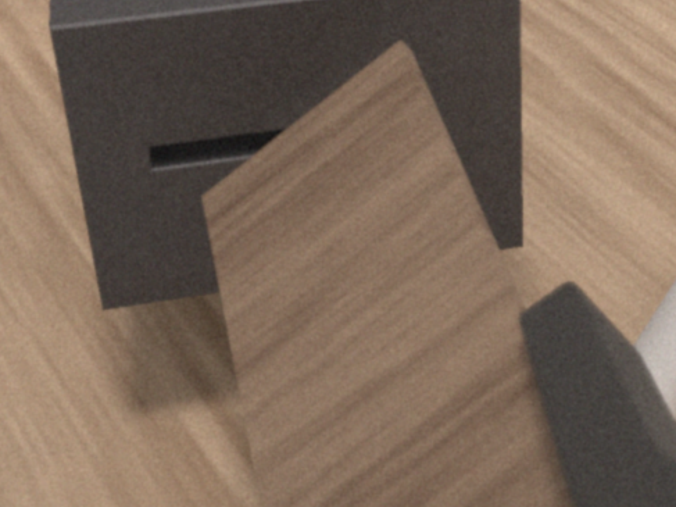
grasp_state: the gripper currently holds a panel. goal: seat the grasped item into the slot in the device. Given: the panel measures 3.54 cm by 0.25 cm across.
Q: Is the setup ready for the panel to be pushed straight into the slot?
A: Not yet. Swing the panel's tail end 2° left, pivoting on its leading end. Twist it 35° clockwise, as seen from its tail end. Shift the panel 4.0 mm left and 6.9 mm farther from the camera. Then push it straight in.
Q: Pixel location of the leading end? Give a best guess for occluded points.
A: (306, 123)
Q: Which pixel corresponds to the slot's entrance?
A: (280, 141)
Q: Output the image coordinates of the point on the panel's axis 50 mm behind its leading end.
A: (378, 359)
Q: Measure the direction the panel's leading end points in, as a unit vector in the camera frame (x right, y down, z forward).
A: [-0.27, -0.51, 0.81]
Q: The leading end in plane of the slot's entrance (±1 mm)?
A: No
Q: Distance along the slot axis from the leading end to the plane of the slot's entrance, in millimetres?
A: 7.5 mm
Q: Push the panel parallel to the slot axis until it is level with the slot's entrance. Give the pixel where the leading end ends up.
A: (299, 95)
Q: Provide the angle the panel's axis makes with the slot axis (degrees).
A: 3°
